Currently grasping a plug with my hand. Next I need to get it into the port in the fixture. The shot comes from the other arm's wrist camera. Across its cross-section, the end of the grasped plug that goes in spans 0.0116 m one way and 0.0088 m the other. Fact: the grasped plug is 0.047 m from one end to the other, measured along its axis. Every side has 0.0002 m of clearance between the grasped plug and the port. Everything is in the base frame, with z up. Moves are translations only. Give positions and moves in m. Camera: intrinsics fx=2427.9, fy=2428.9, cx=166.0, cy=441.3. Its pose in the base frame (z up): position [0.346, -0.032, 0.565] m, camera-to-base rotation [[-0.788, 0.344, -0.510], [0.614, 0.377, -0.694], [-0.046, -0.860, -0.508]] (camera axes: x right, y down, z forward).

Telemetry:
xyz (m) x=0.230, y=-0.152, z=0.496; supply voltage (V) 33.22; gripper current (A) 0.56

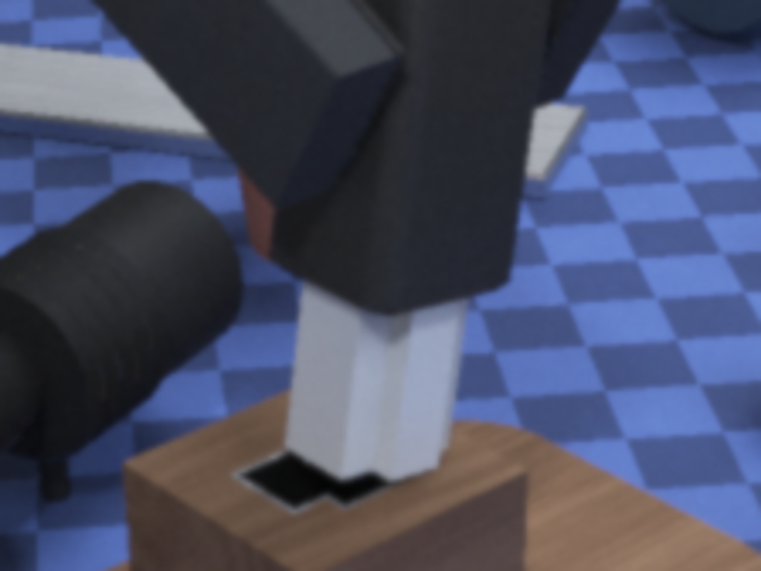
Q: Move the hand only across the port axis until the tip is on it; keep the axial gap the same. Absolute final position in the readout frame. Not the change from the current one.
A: x=0.233, y=-0.154, z=0.496

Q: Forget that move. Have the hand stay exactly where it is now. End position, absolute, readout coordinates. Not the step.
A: x=0.230, y=-0.152, z=0.496
